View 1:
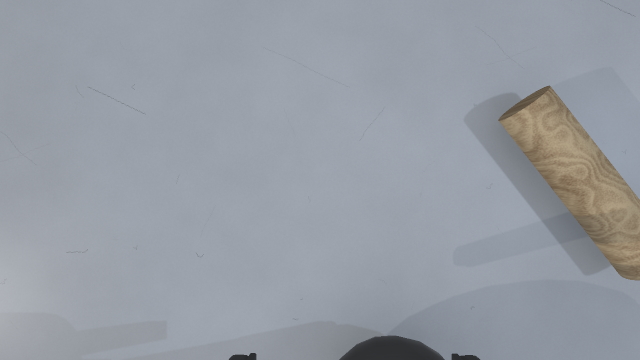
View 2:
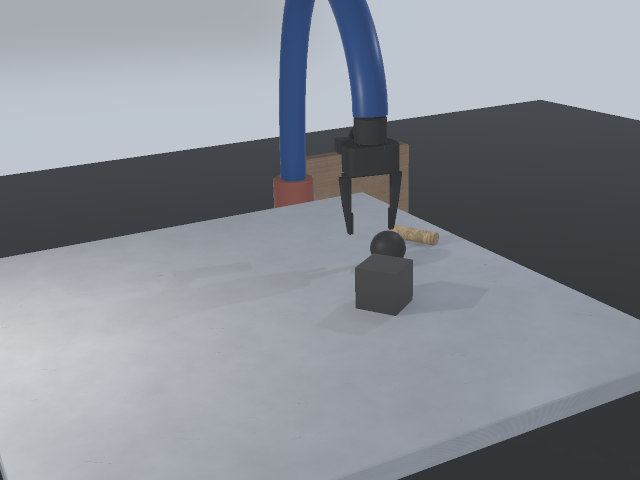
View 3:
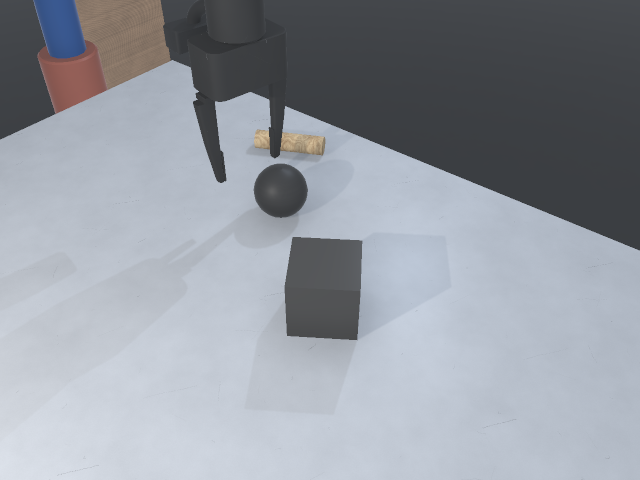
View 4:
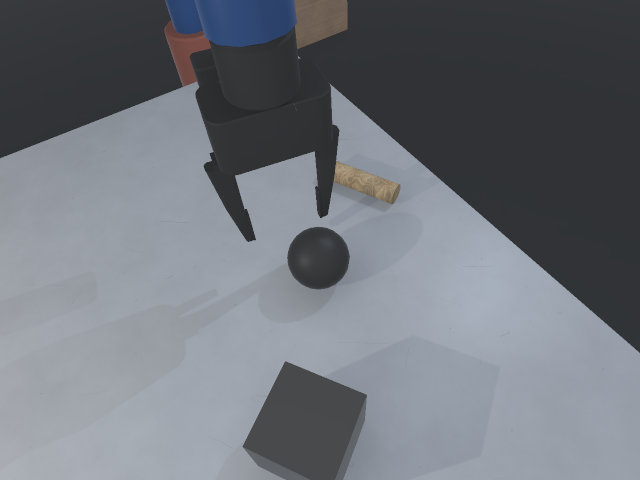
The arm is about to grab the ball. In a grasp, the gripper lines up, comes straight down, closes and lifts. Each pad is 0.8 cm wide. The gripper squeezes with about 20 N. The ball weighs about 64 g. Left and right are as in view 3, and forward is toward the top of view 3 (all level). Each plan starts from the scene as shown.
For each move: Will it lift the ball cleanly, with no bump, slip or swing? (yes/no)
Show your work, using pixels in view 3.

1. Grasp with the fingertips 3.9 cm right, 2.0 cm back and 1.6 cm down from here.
Open fingertips: [260, 203] and [307, 180]
Their height above the table: 3.4 cm
Way in: clear.
The fingers overlap it by 2.4 cm from their tips.
Width at the pads: 5.6 cm
Once gripped, the pads press on it about 15° from head-on.
Weight: about 64 g
Center of mass: [280, 190], 1.0 cm horizontally from the middle of where it's gripped
The pads can hold that.
Answer: yes

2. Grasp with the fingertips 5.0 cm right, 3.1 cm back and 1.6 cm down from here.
Open fingertips: [270, 209] and [317, 185]
Their height above the table: 3.5 cm
Way in: clear.
The fingers overlap it by 1.5 cm from their tips.
They meet a corner or a slope.
That's too steep for friction to hold.
Answer: no

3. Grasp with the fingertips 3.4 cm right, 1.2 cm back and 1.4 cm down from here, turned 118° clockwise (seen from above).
Open fingertips: [275, 168] and [285, 203]
Their height above the table: 3.7 cm
Way in: clear.
The fingers overlap it by 2.2 cm from their tips.
Width at the pads: 5.6 cm
Once gripped, the pads press on it about 10° from head-on.
Weight: about 64 g
Center of mass: [280, 190], 0.1 cm horizontally from the middle of where it's gripped
The pads can hold that.
Answer: yes

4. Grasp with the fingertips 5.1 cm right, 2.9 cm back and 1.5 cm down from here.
Open fingertips: [271, 207] and [317, 183]
Their height above the table: 3.6 cm
Way in: clear.
The fingers overlap it by 1.5 cm from their tips.
They meet a corner or a slope.
That's too steep for friction to hold.
Answer: no

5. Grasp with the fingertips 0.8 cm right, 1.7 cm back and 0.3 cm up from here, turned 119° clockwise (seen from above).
Open fingertips: [250, 158] and [258, 193]
Their height above the table: 5.4 cm
Way in: clear.
Between the pads: nothing. They close 0.6 cm short of it.
Answer: no
